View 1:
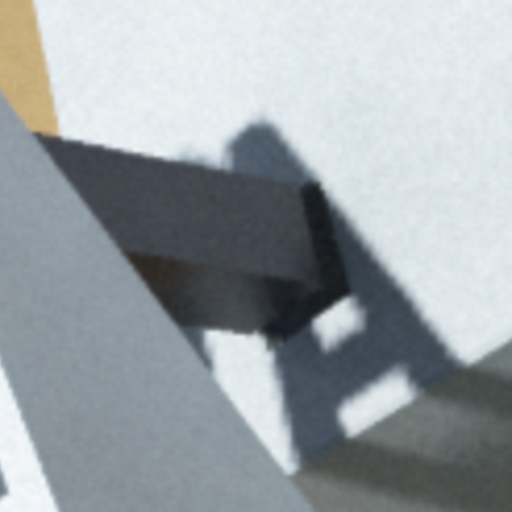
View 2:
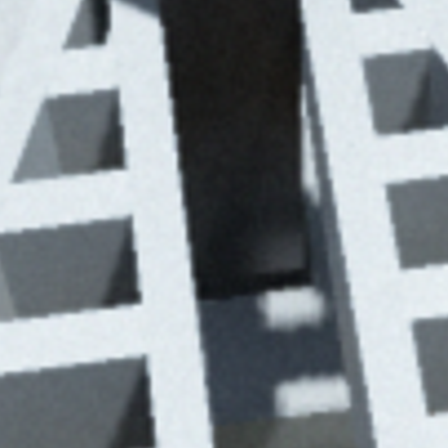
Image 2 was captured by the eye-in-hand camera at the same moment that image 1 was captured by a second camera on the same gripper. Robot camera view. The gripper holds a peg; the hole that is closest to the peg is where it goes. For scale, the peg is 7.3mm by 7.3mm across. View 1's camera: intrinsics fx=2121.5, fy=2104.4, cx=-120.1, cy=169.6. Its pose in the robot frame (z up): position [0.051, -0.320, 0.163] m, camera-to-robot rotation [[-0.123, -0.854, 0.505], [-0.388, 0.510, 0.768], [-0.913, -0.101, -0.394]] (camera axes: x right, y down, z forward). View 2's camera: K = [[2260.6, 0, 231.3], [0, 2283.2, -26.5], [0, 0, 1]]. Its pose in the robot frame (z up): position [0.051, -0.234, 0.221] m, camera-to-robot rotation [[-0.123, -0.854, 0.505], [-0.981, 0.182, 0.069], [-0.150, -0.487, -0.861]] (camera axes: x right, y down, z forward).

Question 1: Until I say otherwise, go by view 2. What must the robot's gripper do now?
It's lined up and straight, so guide it straight in.
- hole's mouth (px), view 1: [290, 265]
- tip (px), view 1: [276, 261]
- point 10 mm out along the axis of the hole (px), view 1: [168, 243]
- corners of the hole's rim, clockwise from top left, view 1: [237, 239], [317, 179], [348, 293], [264, 350]
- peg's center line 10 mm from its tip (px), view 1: [152, 239]
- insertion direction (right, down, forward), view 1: [0.86, 0.16, 0.48]
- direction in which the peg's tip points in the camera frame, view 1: [0.86, 0.16, 0.49]
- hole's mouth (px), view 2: [241, 233]
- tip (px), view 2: [240, 224]
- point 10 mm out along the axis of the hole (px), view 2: [236, 167]
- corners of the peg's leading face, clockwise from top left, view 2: [178, 180], [288, 166], [303, 269], [191, 283]
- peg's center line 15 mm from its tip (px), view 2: [233, 121]
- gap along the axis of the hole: 1.2 mm
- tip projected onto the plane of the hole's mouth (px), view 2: [241, 232]
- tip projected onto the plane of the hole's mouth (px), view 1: [290, 263]
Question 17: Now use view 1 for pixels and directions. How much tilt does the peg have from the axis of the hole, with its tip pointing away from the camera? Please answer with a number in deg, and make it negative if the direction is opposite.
0
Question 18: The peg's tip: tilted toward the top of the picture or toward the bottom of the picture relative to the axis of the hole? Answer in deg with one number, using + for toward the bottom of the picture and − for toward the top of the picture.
0
